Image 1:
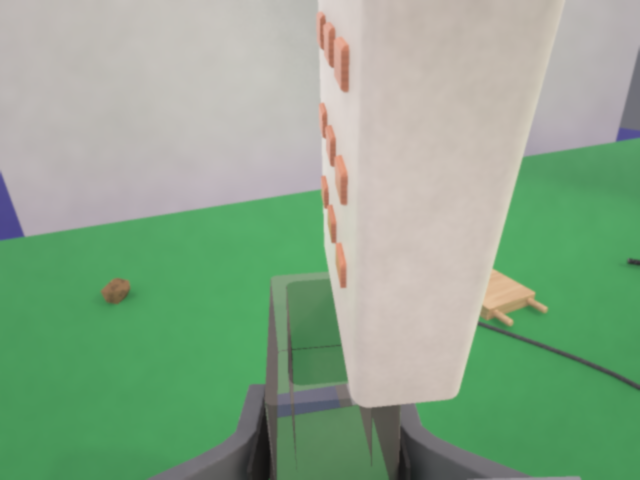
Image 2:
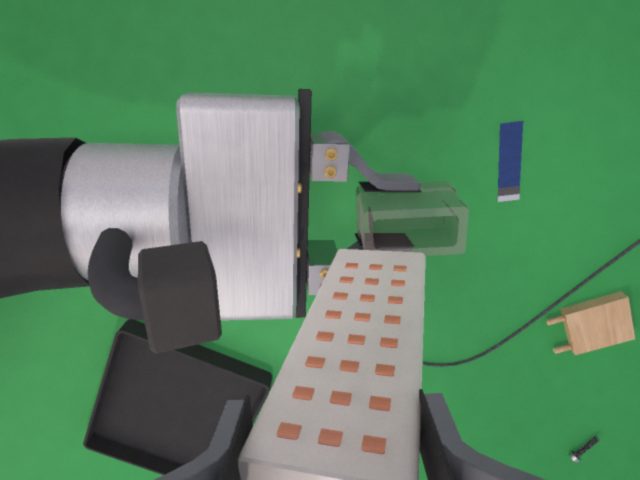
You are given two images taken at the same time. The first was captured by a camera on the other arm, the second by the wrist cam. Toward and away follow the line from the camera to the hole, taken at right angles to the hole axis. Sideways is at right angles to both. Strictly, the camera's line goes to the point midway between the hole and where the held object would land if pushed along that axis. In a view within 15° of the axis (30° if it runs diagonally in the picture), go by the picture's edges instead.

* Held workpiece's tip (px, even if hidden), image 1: (378, 304)
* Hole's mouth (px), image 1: (322, 321)
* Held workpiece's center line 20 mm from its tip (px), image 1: (385, 202)
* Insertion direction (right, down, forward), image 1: [0.04, 0.92, 0.38]
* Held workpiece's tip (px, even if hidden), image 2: (380, 265)
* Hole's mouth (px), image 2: (415, 233)
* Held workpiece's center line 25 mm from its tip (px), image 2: (373, 293)
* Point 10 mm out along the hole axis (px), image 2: (419, 241)
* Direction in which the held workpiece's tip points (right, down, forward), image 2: [0.24, -0.39, 0.89]
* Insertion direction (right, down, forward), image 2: [0.02, -0.40, 0.92]
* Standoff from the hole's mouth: 1.4 cm
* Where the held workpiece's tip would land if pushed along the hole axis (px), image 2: (376, 251)
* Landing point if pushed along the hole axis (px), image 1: (377, 371)
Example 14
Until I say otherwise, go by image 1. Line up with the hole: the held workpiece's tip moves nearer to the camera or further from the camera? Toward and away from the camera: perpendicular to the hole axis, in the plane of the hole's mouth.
Further
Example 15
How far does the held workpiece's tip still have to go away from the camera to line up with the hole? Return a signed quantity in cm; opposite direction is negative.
1.7
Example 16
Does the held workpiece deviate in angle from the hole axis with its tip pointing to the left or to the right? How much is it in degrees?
1° left
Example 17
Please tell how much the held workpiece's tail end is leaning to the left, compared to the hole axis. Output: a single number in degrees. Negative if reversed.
-1
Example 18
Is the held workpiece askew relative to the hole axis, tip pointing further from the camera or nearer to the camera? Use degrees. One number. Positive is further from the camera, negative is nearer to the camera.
13
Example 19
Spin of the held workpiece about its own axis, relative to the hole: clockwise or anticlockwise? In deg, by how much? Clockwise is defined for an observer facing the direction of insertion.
0°
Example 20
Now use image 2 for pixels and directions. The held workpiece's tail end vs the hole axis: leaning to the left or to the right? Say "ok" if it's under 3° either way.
Left
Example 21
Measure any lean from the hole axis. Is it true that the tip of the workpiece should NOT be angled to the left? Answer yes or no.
no
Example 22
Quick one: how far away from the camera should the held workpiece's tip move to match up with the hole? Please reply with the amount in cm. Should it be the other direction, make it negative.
-0.2
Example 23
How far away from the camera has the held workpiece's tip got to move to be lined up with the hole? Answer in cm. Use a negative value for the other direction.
-0.2
